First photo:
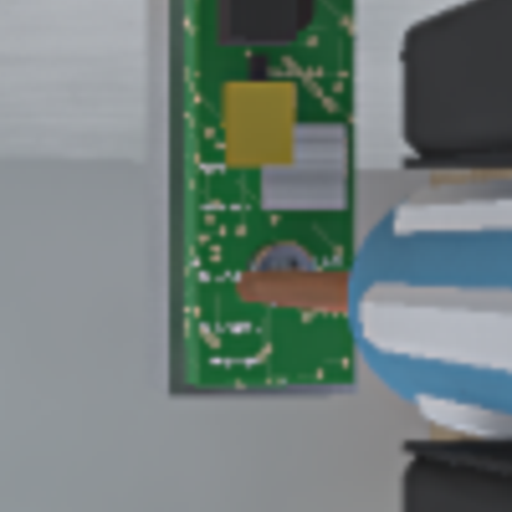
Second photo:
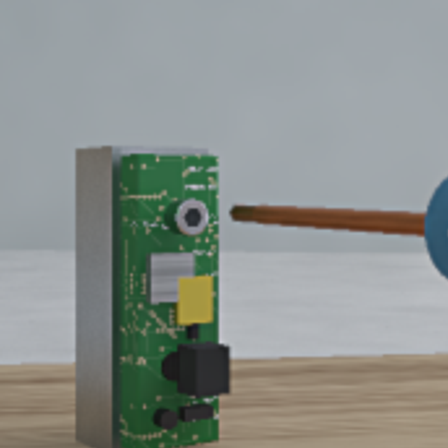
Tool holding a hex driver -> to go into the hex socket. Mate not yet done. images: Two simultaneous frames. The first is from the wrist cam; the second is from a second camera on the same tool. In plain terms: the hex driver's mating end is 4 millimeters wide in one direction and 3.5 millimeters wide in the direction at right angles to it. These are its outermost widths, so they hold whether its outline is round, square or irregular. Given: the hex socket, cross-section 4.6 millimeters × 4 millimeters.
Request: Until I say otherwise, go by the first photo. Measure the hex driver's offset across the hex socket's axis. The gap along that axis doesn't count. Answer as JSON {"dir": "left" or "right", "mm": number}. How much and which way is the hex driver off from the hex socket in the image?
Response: {"dir": "left", "mm": 6}
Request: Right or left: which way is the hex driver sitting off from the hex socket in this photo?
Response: left
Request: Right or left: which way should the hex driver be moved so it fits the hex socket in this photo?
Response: right
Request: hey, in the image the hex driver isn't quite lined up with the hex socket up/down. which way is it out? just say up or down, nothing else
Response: down
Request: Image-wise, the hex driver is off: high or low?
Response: Low
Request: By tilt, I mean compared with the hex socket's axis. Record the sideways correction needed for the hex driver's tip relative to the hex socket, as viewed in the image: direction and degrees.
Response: Right, 2°
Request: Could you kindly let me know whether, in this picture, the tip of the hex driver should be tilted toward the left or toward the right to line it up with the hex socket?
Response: The tip should be tilted toward the right.
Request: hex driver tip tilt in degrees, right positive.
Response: -2
